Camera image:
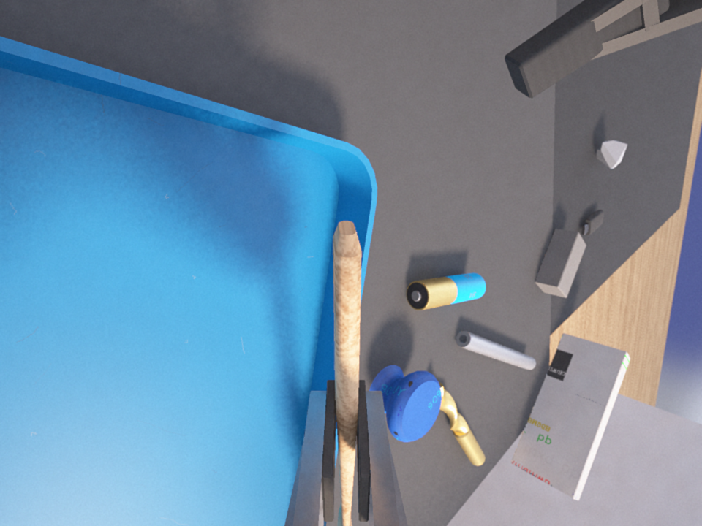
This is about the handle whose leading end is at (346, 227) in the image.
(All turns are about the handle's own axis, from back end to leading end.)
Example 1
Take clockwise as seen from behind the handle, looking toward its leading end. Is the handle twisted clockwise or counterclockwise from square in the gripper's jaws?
Clockwise
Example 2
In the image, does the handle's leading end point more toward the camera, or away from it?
Toward
